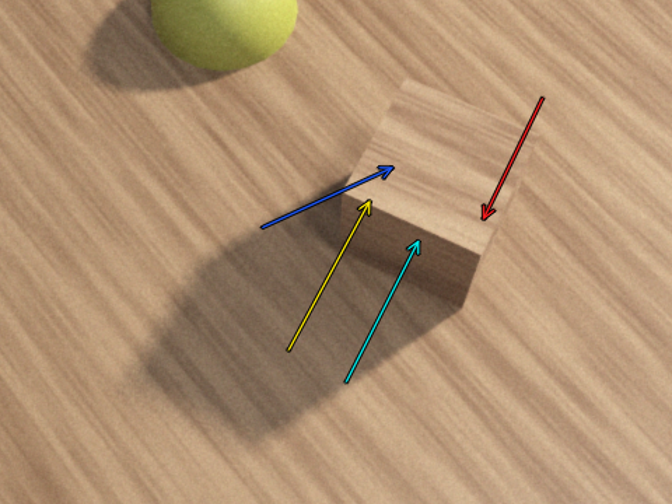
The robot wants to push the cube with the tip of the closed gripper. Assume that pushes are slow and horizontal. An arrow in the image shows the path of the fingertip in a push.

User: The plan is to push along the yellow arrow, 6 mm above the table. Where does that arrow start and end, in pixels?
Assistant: From (288, 350) to (369, 201)

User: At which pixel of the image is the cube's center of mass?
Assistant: (434, 196)

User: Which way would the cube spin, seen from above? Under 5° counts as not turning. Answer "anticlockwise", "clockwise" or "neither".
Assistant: clockwise
